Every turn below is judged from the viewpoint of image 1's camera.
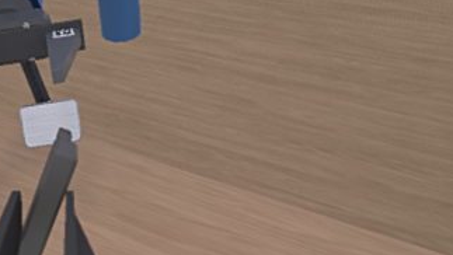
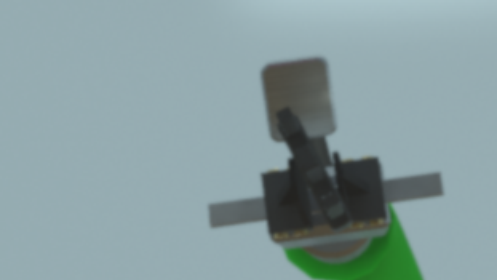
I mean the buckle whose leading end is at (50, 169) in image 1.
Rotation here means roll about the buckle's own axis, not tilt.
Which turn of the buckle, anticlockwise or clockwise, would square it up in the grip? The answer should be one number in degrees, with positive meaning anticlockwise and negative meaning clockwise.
20
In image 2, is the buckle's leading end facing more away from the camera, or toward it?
Toward
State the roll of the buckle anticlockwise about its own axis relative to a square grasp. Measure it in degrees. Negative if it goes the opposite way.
-20
